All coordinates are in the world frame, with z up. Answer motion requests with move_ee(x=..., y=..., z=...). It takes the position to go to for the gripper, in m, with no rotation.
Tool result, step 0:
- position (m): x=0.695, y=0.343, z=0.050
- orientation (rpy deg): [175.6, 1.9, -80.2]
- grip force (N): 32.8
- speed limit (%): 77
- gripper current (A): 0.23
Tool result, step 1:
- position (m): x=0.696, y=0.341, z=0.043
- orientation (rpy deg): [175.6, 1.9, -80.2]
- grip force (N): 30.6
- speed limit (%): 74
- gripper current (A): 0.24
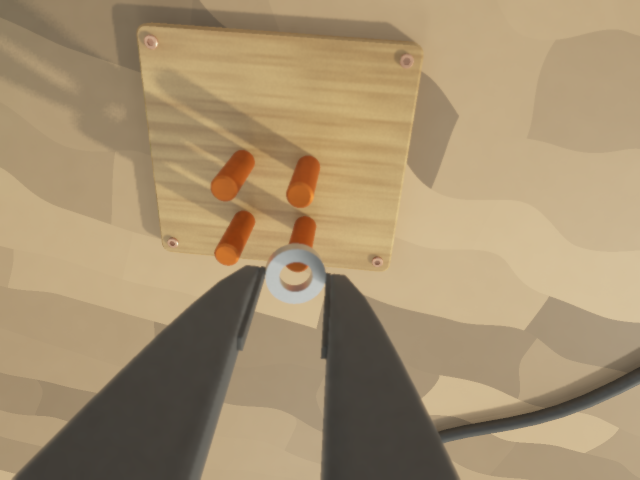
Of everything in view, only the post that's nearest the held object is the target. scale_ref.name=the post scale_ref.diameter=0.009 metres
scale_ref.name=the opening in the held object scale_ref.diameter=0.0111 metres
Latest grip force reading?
30.6 N
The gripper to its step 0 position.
move_ee(x=0.695, y=0.343, z=0.050)
